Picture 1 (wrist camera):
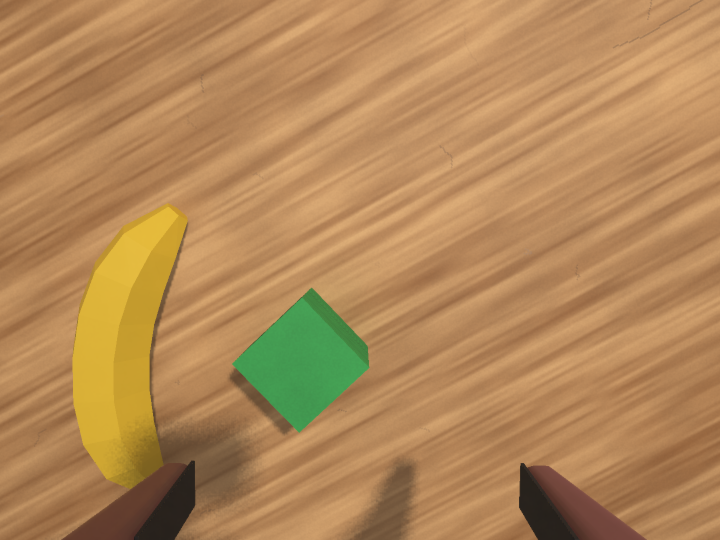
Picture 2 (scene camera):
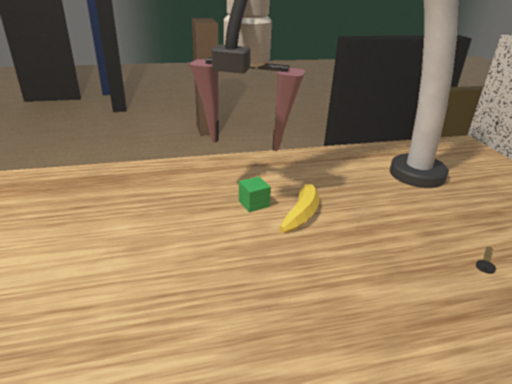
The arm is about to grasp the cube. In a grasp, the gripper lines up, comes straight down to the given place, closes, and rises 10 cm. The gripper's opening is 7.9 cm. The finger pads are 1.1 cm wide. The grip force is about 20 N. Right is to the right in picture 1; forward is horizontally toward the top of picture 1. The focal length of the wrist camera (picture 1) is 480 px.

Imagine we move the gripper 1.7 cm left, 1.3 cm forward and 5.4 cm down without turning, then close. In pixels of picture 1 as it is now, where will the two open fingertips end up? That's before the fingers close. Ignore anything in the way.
(199, 368) and (421, 370)

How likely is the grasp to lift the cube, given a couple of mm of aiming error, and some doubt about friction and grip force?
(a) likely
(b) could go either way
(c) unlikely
a

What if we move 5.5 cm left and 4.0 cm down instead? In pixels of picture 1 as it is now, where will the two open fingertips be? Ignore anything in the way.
(70, 419) and (312, 421)

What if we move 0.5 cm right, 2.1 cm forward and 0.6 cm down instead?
(220, 390) and (532, 393)
